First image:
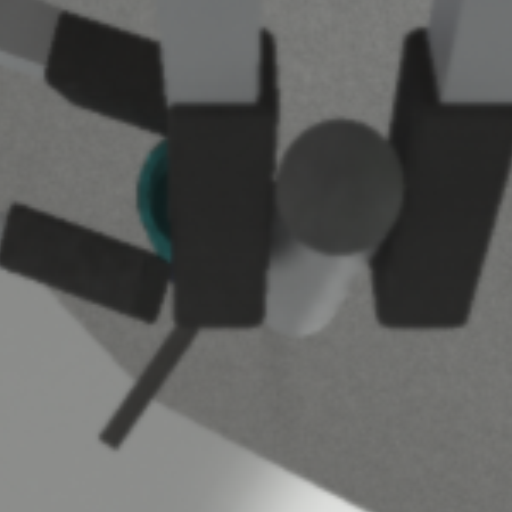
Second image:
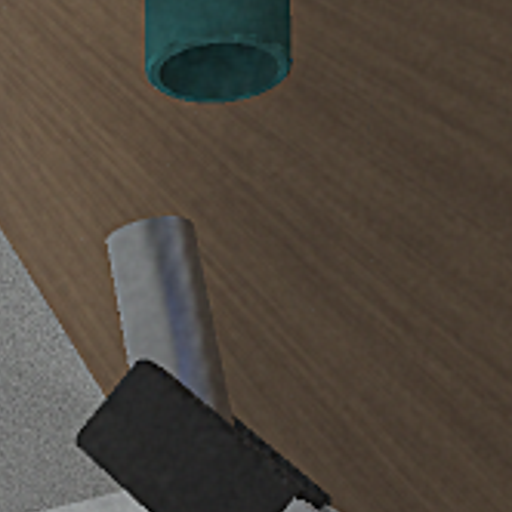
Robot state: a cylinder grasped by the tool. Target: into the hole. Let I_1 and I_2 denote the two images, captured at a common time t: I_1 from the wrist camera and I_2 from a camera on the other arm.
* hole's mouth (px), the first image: (198, 196)
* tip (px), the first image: (296, 288)
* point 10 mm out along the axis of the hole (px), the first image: (198, 186)
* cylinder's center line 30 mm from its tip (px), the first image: (330, 209)
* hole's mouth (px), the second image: (218, 72)
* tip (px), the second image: (150, 234)
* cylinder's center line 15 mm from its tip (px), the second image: (173, 356)
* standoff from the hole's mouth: 13.2 mm
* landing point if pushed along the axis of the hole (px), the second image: (149, 128)
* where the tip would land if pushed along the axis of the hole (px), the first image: (286, 292)
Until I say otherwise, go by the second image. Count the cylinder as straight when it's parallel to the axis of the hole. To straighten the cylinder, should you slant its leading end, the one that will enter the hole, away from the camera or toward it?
toward
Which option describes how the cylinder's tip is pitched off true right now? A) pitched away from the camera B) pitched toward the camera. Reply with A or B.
A
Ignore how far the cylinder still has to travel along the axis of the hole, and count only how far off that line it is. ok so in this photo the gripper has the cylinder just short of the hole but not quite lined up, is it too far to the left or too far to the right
too far to the left
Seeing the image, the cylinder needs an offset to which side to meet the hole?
The right
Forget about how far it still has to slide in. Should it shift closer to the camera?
Yes
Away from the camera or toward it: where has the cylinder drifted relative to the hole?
Away from it
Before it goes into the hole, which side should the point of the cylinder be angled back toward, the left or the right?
It should be angled back toward the right.
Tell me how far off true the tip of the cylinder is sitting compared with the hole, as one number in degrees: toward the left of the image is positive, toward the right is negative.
10°
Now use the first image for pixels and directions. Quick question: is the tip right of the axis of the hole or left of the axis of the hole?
right
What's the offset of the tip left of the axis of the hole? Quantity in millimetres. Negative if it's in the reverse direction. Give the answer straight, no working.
-11.1
